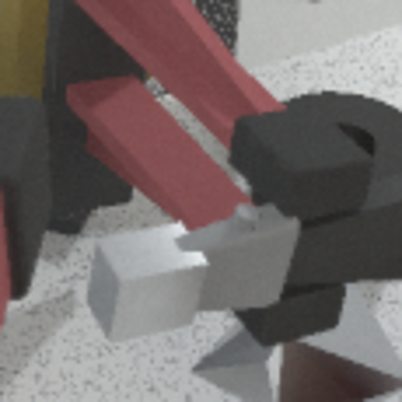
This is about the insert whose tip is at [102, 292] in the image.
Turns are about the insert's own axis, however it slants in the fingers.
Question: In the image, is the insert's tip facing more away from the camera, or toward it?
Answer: toward
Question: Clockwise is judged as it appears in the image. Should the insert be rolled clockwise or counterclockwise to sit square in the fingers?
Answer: counterclockwise
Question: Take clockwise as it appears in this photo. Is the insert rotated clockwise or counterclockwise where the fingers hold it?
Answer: clockwise
